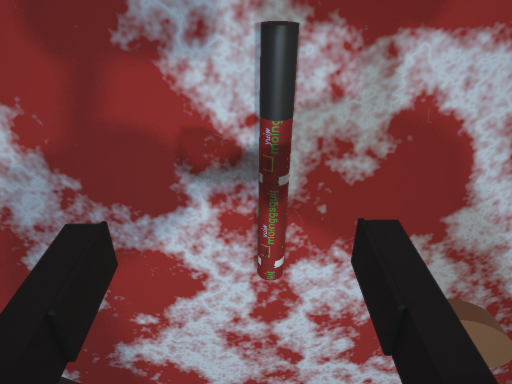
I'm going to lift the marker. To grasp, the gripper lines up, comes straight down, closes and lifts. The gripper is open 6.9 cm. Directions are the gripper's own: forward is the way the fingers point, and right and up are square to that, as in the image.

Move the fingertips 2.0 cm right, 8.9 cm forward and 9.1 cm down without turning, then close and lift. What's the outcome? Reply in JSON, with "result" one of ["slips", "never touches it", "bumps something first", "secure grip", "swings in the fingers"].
{"result": "secure grip"}
